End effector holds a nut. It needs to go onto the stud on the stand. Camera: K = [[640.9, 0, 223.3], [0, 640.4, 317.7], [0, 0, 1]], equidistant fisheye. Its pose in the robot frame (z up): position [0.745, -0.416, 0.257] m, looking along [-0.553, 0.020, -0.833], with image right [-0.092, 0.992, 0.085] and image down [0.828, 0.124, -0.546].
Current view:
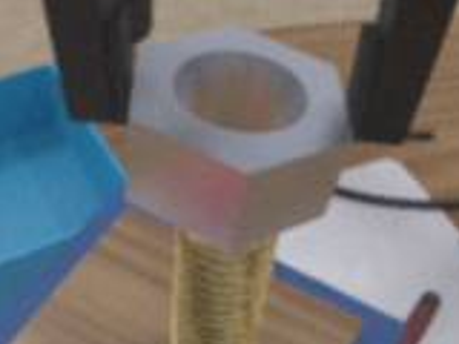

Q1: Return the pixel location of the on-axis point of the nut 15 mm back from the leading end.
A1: (239, 98)
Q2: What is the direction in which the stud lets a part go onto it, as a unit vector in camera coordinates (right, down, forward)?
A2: [-0.09, 0.55, 0.83]
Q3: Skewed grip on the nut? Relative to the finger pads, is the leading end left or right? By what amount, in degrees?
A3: Left, 5.8°
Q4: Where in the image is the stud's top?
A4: (230, 209)
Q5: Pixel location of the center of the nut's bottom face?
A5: (225, 168)
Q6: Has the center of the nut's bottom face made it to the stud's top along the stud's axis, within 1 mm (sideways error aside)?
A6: No
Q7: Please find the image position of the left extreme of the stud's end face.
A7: (180, 203)
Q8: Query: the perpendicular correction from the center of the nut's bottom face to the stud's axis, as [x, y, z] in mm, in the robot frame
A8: [-0.9, 1.7, 0.0]
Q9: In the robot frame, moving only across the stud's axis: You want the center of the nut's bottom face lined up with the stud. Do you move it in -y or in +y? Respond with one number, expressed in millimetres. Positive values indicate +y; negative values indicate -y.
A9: 2
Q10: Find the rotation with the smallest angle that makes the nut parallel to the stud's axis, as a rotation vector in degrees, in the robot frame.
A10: [3, 0, 0]
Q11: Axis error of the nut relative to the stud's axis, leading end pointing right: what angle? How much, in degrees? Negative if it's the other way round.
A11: -3.3
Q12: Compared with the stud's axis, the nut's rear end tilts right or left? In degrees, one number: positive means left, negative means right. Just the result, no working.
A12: -3.3
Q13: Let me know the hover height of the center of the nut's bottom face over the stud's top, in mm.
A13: 11 mm
